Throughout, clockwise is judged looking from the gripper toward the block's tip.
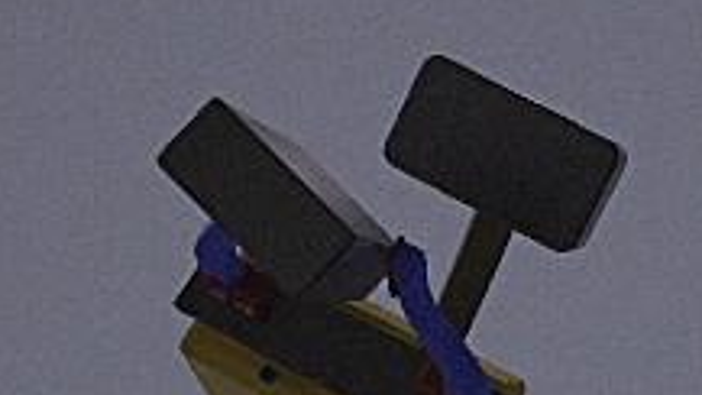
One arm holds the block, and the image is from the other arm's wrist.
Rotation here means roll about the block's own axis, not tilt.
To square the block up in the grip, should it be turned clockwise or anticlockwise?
Clockwise
